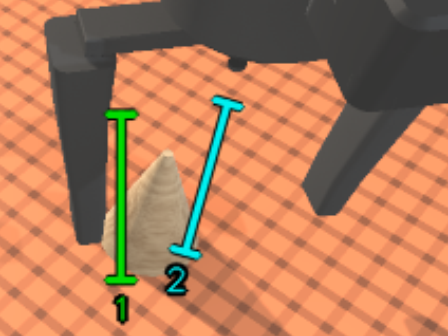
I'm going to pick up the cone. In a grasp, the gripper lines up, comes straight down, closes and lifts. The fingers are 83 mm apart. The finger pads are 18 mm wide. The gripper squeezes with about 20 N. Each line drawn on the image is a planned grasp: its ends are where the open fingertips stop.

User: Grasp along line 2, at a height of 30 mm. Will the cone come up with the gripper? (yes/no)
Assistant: no
